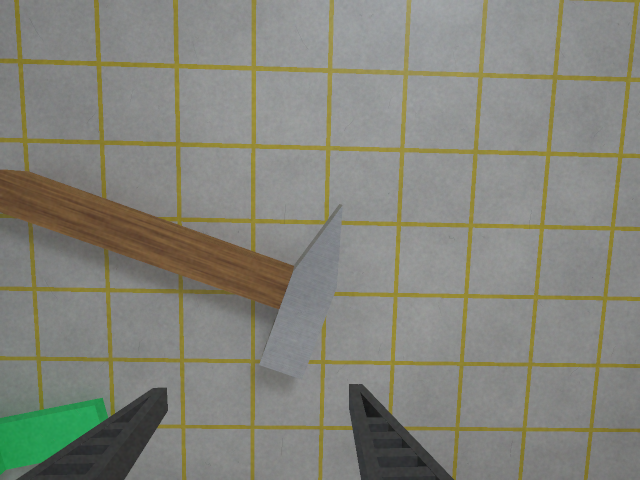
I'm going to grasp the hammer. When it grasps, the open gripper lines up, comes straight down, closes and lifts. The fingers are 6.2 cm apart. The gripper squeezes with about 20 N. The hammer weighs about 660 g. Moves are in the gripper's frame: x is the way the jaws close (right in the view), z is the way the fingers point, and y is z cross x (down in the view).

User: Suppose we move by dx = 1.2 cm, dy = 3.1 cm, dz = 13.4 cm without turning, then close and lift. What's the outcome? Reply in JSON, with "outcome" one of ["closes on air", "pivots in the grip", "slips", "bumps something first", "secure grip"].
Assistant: {"outcome": "pivots in the grip"}
